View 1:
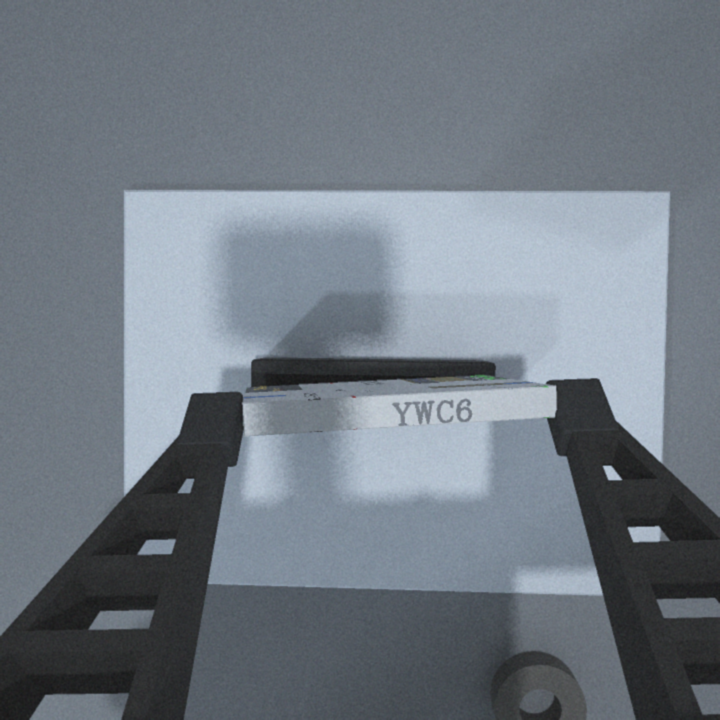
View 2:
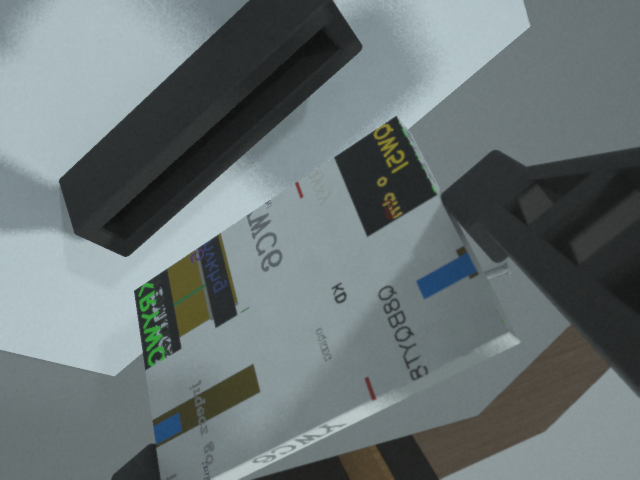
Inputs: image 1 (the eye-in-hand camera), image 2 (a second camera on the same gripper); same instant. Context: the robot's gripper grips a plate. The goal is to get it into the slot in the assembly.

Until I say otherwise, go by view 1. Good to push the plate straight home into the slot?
Not yet. Tilt the plate's rear end 11.4 degrees left, pivoting on its leading end. Roll it 3.1 degrees clockwise, as seen from its rear end. Then slide it straight in.
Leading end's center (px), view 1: [370, 393]
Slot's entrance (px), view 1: [372, 387]
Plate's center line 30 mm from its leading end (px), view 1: [395, 405]
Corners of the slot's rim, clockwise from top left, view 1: [265, 373], [480, 377], [480, 401], [264, 398]
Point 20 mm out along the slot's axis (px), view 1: [369, 393]
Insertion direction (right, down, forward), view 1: [0.05, -0.03, 1.00]
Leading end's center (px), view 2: [263, 216]
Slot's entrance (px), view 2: [219, 141]
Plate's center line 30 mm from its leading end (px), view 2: [309, 370]
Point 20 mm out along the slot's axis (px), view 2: [257, 206]
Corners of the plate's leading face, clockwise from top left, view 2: [133, 289], [395, 114], [410, 132], [156, 298]
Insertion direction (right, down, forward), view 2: [-0.45, -0.69, 0.57]
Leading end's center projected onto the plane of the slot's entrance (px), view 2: [219, 142]
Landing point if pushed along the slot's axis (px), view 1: [372, 386]
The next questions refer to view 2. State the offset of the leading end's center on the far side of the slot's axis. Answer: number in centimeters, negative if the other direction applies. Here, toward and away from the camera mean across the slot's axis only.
0.0
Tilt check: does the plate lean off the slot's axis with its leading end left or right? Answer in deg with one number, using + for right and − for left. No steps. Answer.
10.9
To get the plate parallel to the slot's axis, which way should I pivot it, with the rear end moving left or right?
Right
